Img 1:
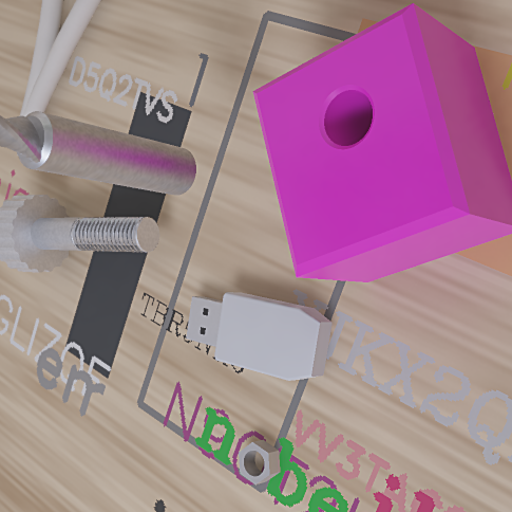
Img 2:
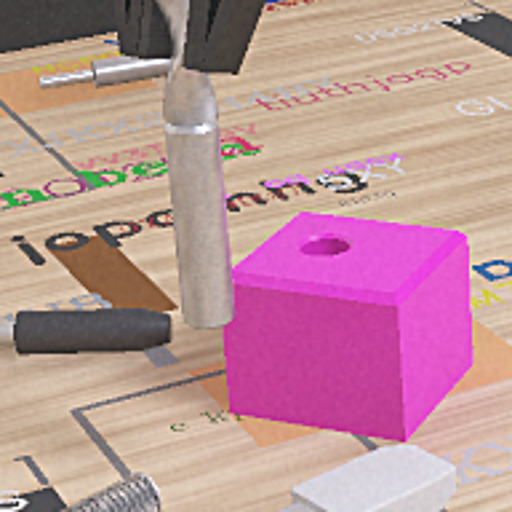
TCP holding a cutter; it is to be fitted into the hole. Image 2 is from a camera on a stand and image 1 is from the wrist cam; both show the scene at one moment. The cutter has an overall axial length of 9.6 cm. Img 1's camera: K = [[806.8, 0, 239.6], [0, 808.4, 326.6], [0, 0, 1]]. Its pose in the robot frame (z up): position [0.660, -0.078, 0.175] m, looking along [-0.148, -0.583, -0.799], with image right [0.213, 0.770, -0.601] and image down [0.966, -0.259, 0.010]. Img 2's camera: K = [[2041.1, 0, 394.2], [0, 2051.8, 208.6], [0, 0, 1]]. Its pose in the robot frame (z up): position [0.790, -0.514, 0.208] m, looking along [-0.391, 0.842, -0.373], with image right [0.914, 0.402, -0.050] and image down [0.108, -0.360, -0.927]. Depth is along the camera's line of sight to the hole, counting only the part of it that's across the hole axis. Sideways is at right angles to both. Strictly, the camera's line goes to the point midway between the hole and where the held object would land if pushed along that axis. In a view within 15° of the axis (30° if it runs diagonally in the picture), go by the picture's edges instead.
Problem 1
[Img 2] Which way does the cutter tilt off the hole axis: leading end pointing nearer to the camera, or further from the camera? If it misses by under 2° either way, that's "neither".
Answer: neither
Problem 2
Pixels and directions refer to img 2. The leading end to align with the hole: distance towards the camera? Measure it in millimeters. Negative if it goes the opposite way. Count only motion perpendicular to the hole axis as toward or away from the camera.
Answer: -35.2
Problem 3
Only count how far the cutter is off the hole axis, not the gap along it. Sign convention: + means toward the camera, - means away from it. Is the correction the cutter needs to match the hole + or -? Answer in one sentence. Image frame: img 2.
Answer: The correction is -.
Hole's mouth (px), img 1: [346, 117]
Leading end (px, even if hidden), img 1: [181, 172]
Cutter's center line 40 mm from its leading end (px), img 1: [43, 142]
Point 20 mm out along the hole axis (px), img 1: [290, 95]
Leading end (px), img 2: [209, 321]
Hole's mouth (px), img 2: [325, 244]
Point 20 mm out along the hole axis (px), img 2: [319, 159]
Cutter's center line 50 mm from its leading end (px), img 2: [188, 87]
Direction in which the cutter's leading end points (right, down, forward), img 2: [0.05, 0.93, 0.37]
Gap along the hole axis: 0.1 mm
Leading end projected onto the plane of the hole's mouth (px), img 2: [209, 321]
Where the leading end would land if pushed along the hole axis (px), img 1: [181, 172]
